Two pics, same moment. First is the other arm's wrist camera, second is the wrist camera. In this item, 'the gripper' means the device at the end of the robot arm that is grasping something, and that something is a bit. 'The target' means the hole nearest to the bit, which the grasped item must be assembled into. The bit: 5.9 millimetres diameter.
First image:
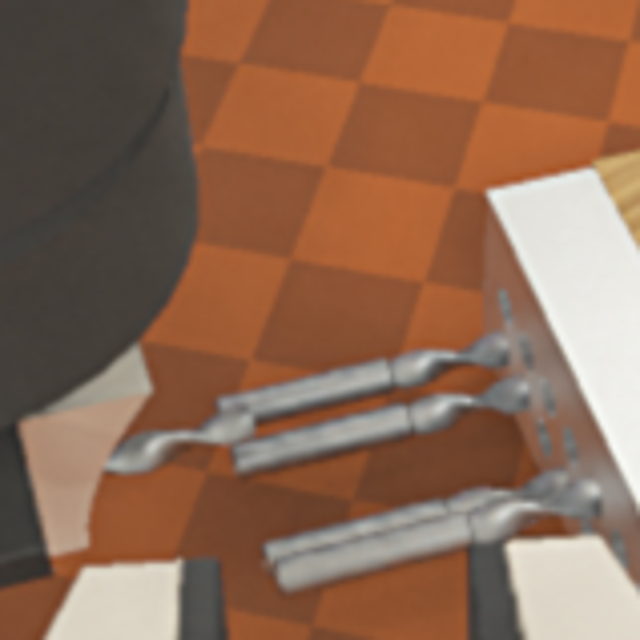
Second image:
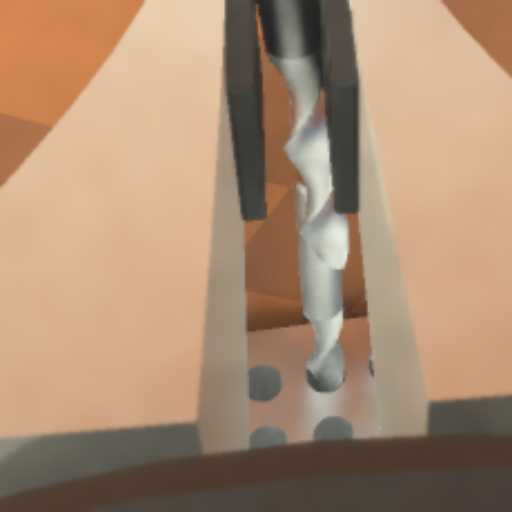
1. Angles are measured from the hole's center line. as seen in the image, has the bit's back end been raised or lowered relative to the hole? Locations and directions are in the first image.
it's been lowered.
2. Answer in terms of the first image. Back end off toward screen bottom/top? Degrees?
Toward screen bottom, 3°
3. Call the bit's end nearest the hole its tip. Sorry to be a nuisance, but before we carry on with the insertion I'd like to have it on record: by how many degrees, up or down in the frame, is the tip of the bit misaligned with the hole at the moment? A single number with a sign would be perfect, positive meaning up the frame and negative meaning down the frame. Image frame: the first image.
+3°
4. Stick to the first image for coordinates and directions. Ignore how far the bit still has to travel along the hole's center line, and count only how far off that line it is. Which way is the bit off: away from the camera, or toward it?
away
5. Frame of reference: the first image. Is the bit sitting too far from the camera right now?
Yes
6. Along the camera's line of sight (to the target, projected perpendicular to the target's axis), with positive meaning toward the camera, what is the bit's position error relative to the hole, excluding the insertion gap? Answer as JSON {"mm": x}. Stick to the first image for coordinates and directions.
{"mm": -0.8}
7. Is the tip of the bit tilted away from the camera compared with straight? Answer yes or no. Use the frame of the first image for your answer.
yes
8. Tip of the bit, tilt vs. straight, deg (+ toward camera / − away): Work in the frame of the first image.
-3°
